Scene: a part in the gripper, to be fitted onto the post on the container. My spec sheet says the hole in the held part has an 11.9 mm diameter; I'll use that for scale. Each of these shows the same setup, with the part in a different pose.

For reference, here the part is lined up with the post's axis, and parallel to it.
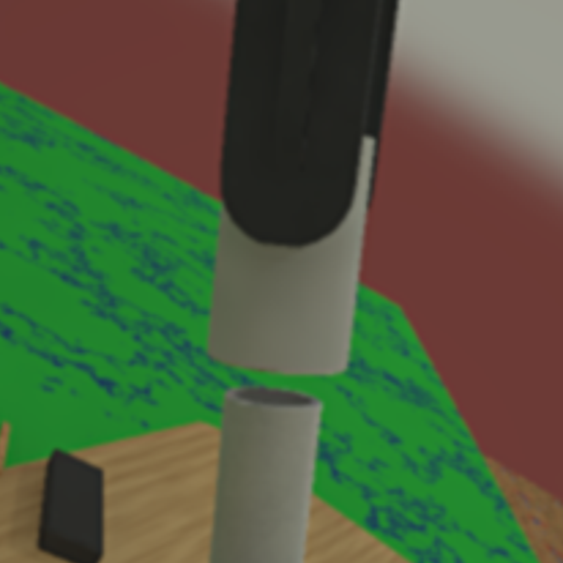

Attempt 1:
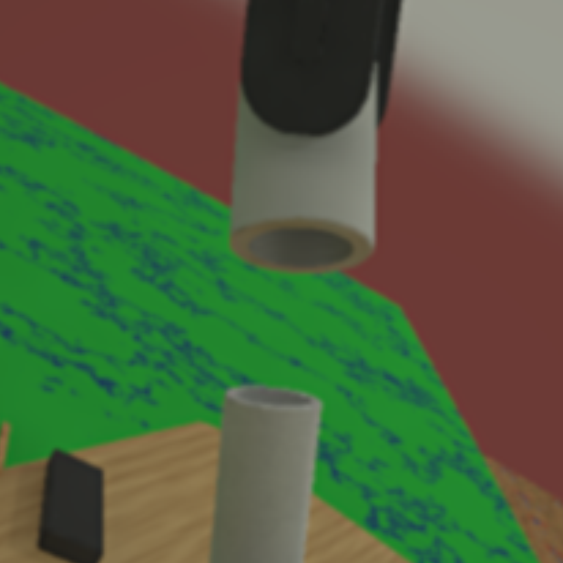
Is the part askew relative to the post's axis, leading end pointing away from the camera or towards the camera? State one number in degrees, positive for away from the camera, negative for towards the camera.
-25.9
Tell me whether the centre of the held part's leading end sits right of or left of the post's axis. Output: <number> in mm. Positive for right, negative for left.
1.4
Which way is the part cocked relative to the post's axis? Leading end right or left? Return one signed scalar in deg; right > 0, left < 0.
3.7
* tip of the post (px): (272, 396)
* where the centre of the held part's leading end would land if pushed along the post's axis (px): (284, 400)
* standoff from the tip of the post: 17.7 mm

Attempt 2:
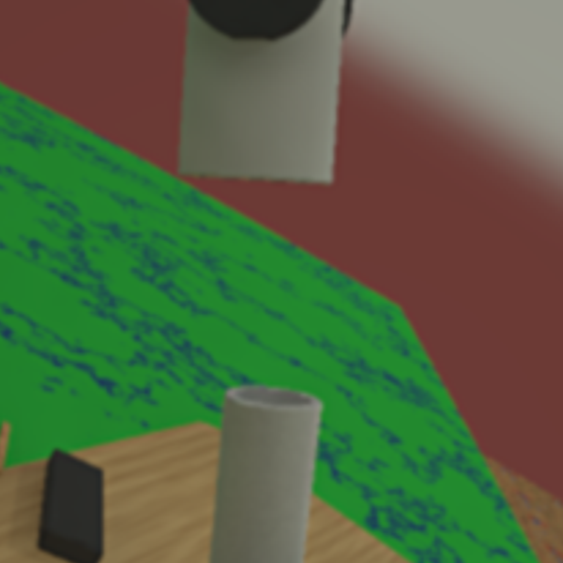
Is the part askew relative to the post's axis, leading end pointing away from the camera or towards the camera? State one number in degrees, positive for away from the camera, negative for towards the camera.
-0.3
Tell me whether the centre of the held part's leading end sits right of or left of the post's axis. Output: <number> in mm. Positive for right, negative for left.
-4.6
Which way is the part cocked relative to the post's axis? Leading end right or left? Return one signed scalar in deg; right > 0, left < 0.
2.6
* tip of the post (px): (272, 396)
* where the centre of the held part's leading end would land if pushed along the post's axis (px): (231, 405)
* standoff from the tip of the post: 25.0 mm

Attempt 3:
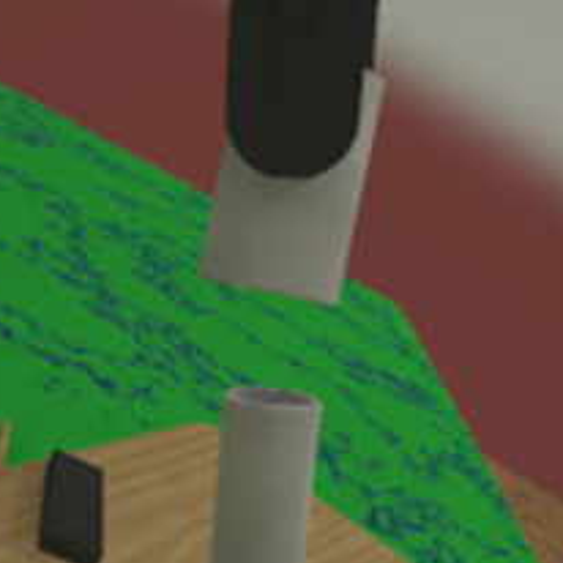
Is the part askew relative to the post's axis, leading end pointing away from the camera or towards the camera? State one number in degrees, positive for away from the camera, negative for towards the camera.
-5.6
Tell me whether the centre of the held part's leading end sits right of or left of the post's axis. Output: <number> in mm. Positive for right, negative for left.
-2.0
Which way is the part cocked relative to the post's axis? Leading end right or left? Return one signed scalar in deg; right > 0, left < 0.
-5.7
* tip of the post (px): (272, 396)
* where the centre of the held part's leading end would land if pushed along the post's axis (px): (256, 394)
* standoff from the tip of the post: 12.3 mm

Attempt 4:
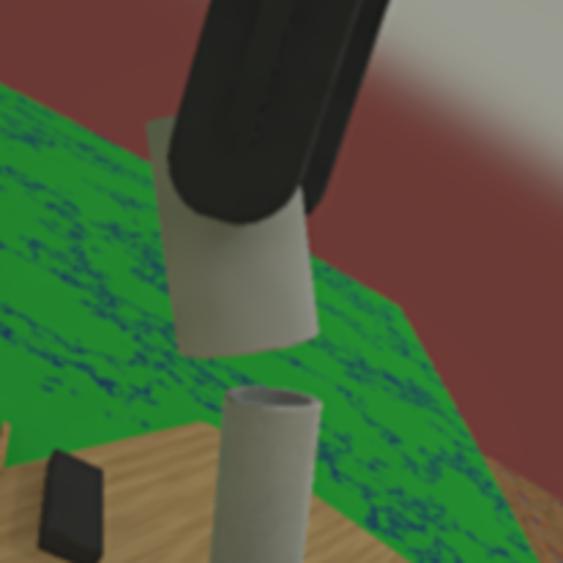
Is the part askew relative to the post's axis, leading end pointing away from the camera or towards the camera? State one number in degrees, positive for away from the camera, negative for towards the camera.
0.6
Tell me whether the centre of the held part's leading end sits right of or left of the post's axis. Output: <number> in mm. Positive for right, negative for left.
-3.5
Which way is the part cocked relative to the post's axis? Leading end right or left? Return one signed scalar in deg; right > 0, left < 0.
13.3
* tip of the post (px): (272, 396)
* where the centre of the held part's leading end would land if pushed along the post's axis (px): (243, 394)
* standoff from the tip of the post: 6.1 mm

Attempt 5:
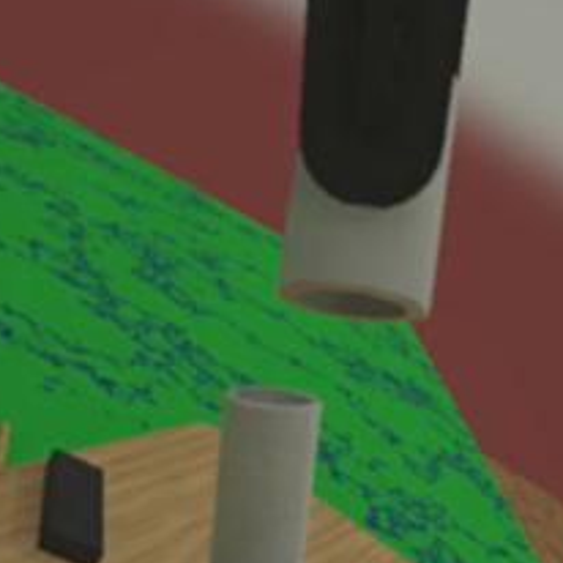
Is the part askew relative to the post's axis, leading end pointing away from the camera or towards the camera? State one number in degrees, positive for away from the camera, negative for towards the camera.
-18.2
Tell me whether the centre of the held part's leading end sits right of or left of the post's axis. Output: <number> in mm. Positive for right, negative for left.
7.6
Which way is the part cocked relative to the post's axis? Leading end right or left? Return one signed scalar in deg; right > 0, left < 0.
-2.2
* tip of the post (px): (272, 396)
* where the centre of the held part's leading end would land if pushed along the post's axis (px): (337, 422)
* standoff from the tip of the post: 12.9 mm
